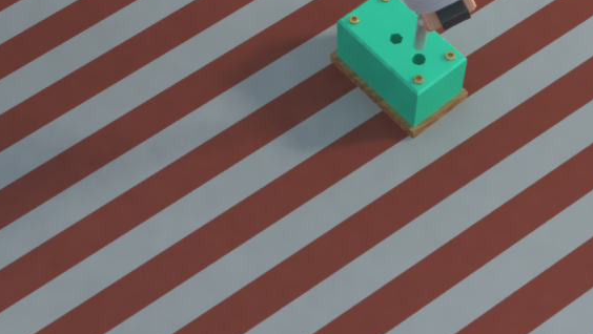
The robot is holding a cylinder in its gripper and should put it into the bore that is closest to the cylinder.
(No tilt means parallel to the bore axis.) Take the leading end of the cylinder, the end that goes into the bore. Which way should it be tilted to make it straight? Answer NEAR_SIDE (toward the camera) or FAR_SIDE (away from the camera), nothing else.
NEAR_SIDE
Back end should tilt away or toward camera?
away
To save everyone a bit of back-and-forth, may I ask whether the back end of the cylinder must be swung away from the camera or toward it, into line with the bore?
Away
